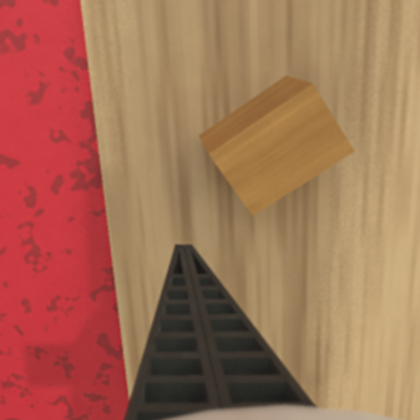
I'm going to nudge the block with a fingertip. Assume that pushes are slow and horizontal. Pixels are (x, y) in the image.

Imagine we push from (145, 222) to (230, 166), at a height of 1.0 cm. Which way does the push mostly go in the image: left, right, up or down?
right

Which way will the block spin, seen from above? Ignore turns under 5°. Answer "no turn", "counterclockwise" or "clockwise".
no turn
